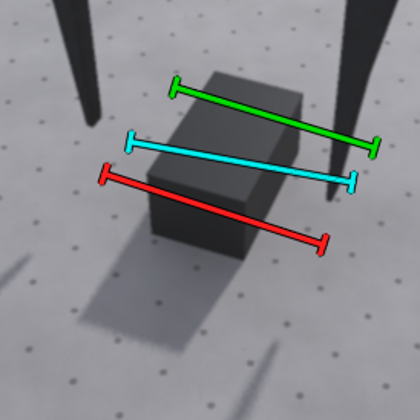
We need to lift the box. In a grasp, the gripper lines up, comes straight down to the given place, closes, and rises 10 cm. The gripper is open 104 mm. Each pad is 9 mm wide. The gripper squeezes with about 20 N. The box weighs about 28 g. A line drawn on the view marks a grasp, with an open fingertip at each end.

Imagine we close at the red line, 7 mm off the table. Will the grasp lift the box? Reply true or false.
true
